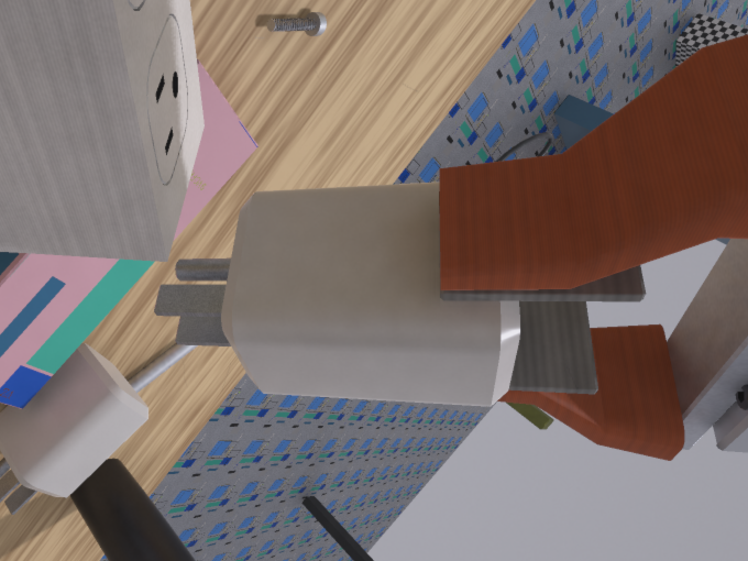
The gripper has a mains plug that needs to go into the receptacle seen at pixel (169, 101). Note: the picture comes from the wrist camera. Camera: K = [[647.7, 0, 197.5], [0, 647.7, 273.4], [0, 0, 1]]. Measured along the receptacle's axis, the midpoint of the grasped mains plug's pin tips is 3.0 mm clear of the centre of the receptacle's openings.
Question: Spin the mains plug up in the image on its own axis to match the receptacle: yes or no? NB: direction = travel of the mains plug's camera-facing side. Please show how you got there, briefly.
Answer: Across its leading end, its midline runs from [165, 328] to [180, 260]
Matched to the receptacle, that would run from [162, 325] to [182, 264]
So it's rolled about 9° down in the image
Answer: yes

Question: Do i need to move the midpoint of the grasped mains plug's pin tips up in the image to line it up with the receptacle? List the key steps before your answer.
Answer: Leading end at [173, 293], receptacle at [169, 101]
Gap along the axis ≈ 3.0 mm
Pushed straight in, it lands at [158, 292]
Its miss has a component of 192.1 px down in the image
Scale that way ≈ 4.83 px/mm
Offset = 192.1 / 4.83 = 39.8 mm
Answer: yes

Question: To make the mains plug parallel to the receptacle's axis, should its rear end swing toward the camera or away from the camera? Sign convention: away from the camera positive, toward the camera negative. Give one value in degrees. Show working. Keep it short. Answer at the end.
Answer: If it were straight, the mains plug would be seen about 77° from end-on
It's seen about 68° from end-on
Its rear end leans 77 - 68 = 9° toward the camera, so its leading end points away from the camera
Answer: 9

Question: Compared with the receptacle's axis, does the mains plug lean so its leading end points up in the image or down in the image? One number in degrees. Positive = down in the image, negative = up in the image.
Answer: 5

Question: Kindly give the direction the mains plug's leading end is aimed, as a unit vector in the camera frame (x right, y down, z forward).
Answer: [-0.94, 0.01, 0.34]

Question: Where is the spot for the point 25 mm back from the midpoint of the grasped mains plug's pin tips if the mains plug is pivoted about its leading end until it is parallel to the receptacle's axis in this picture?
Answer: [293, 302]

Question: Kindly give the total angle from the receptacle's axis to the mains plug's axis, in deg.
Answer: 10
